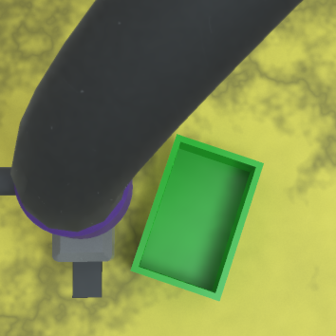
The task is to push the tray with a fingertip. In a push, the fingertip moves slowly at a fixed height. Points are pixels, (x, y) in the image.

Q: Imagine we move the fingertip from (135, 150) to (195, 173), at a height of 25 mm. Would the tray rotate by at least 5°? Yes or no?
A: Yes
